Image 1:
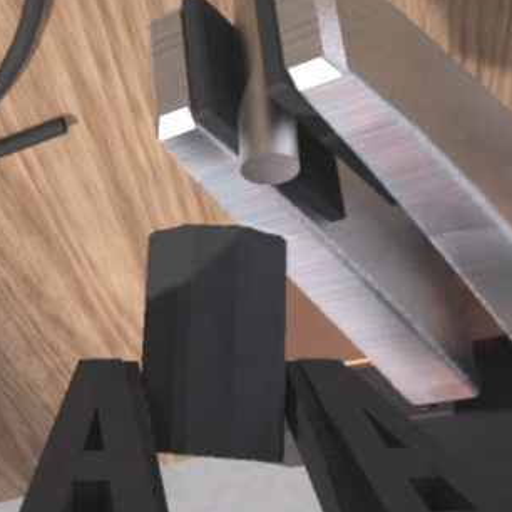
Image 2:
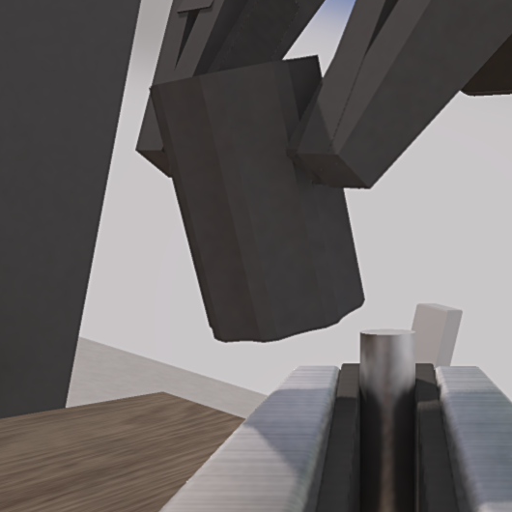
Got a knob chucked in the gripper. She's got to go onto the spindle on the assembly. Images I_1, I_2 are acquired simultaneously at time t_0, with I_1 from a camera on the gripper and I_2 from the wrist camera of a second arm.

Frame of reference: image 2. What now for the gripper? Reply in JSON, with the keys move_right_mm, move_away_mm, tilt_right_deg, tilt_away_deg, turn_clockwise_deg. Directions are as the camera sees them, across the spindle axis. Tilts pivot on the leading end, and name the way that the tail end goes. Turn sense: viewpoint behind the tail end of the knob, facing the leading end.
{"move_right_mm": 10.0, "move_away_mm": 6.2, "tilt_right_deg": 11, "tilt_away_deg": 12, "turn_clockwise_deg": 0}
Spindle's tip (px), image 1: [269, 169]
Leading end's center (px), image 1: [216, 240]
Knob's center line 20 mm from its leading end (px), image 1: [210, 428]
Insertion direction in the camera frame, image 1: [0.07, -0.86, 0.51]
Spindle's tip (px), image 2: [387, 331]
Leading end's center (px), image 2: [287, 316]
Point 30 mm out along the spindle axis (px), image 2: [388, 35]
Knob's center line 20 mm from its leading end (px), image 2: [240, 103]
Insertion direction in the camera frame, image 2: [0.00, 1.00, 0.09]
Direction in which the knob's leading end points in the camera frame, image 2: [0.18, 0.94, 0.29]
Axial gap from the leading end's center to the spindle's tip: 2.2 mm
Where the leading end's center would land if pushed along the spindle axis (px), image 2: [287, 338]
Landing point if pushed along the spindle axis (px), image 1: [216, 223]
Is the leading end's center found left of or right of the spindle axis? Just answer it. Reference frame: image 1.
Left
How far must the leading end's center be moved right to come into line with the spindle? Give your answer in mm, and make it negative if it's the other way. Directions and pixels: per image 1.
+5.7
